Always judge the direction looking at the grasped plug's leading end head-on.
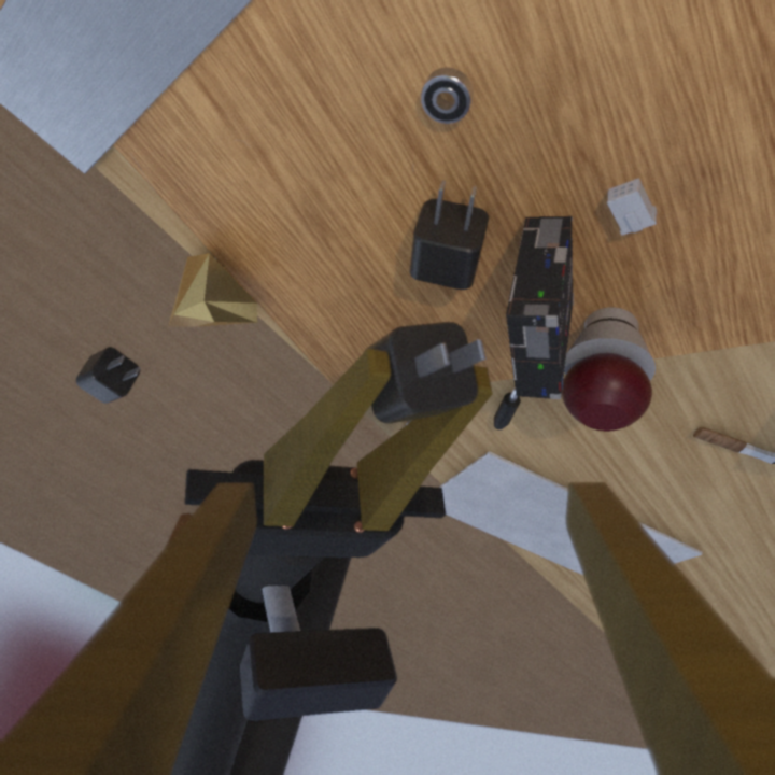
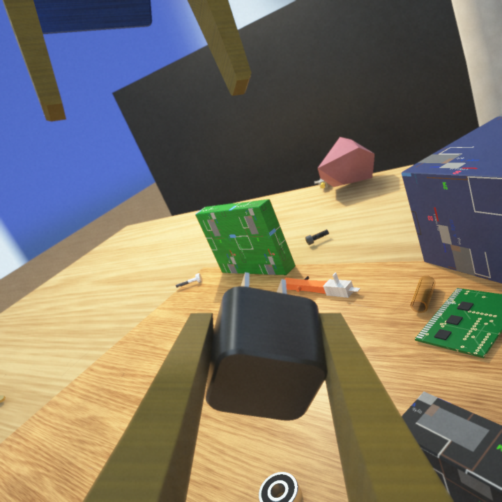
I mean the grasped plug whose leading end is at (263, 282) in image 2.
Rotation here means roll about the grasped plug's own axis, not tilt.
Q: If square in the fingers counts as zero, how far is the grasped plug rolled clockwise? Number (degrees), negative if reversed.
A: -15
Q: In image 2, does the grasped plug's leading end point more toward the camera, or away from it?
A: Away
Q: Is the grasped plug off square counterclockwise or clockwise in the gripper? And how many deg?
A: Counterclockwise, 15°
